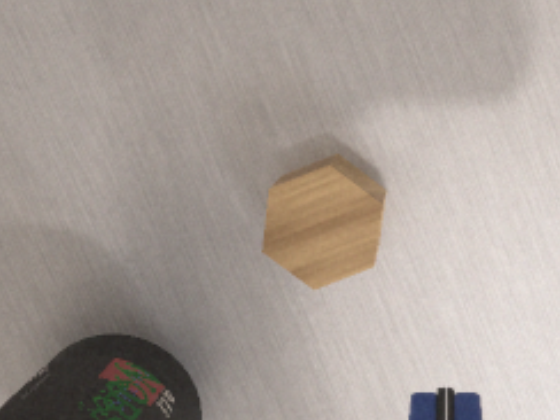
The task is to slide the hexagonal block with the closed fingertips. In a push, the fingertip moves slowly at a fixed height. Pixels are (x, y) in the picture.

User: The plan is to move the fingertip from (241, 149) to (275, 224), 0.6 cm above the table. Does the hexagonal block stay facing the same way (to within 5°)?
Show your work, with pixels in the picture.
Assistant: In the picture, it goes mostly down.
The center of mass is at (326, 220).
The push's line passes left of the center of mass.
Pushing down, left of the center of mass, turns it counterclockwise.
Answer: No
